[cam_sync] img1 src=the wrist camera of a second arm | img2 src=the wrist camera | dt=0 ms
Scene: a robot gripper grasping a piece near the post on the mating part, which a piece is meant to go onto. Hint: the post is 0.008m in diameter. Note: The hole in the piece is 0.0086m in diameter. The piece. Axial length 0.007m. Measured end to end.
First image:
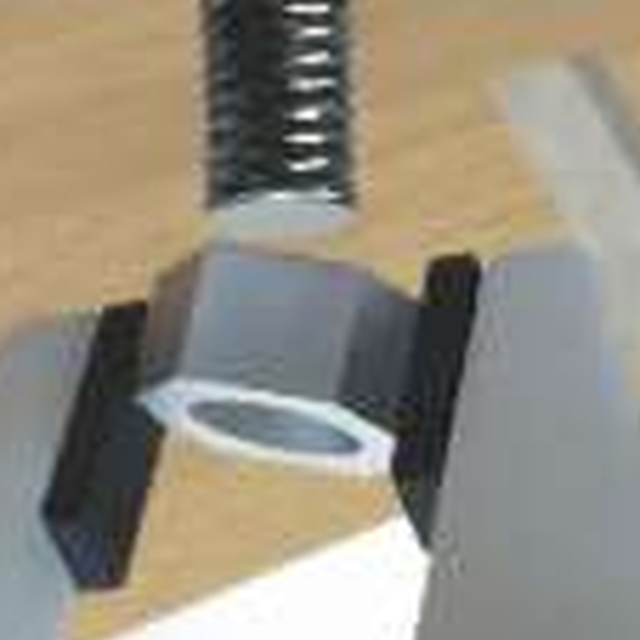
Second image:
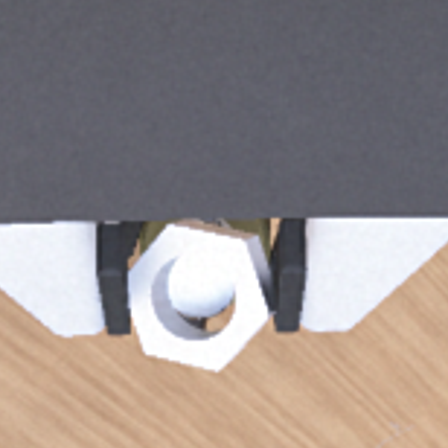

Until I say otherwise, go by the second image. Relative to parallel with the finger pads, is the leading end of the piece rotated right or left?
right
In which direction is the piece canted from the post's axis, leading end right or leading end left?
right
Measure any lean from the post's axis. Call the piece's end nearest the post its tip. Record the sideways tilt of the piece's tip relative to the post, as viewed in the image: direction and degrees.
Right, 12°
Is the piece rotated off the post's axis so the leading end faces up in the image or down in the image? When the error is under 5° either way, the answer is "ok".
down
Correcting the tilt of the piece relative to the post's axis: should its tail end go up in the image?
no
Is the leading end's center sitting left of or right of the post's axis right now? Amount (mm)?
right, 1 mm
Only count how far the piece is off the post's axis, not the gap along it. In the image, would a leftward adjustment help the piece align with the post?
Yes
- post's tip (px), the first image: (281,218)
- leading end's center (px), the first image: (304,294)
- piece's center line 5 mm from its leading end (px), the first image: (282,392)
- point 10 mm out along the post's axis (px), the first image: (286,420)
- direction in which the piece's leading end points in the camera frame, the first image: [0.22, -0.94, 0.25]
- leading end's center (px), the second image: (210,288)
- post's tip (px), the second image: (199,284)
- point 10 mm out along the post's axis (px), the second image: (195,310)
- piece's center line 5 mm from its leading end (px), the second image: (198,295)
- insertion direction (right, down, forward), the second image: [0.04, -0.42, 0.90]
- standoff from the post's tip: 4 mm
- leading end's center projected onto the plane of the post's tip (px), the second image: (211,278)
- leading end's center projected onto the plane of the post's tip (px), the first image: (302,213)
